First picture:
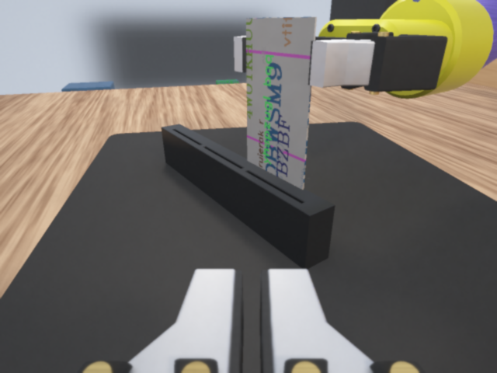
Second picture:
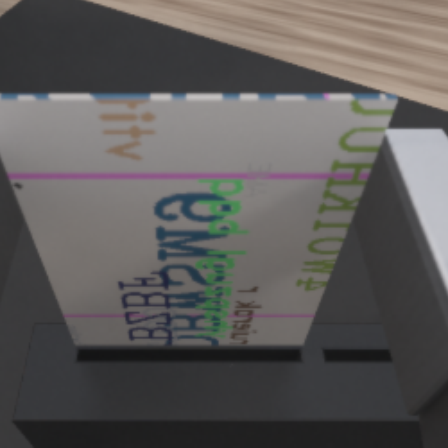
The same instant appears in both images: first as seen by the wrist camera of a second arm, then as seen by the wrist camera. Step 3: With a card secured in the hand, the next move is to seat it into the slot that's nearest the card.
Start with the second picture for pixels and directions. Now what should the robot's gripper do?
It's lined up and straight, so slide it straight in.
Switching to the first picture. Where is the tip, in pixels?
(272, 173)
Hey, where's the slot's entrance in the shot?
(272, 185)
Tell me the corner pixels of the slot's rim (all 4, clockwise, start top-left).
(245, 171), (248, 170), (304, 201), (301, 203)
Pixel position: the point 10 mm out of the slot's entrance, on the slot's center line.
(272, 170)
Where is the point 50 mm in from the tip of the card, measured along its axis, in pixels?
(275, 90)
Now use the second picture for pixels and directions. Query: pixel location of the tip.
(189, 343)
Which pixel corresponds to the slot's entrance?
(189, 354)
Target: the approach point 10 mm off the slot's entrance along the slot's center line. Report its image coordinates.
(188, 339)
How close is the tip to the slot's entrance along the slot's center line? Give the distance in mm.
8 mm
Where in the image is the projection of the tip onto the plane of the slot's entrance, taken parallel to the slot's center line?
(189, 354)
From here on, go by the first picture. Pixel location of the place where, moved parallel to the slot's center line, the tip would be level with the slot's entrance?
(272, 185)
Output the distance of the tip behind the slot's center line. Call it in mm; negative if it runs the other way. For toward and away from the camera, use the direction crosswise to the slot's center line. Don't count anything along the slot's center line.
0
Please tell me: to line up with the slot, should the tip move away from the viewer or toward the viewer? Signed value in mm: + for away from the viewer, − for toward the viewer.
0
